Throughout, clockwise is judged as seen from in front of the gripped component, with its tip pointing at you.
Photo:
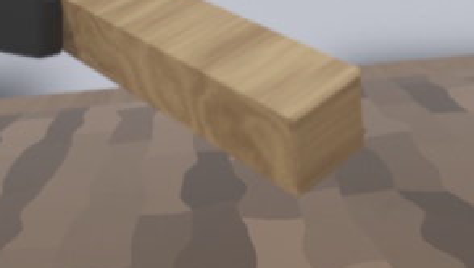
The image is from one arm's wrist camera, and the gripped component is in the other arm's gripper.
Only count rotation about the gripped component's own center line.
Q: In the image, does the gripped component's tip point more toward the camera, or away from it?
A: toward

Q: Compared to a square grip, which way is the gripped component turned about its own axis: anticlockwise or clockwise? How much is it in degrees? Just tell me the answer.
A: anticlockwise, 16.6 degrees

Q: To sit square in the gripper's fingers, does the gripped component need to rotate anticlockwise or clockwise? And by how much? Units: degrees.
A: clockwise, 16.6 degrees
